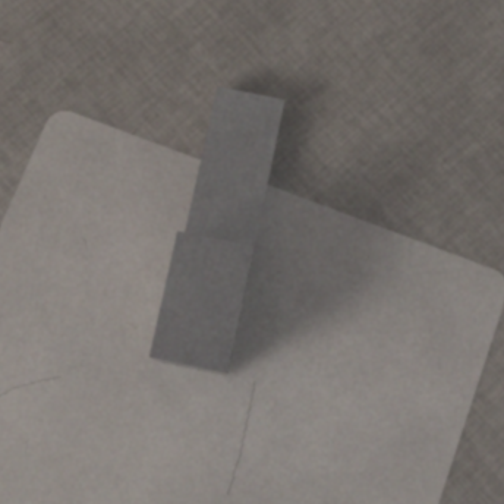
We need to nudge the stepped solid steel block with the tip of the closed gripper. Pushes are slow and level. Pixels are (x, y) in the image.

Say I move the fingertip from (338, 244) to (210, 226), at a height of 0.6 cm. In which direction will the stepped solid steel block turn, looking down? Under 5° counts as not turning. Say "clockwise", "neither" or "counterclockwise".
counterclockwise
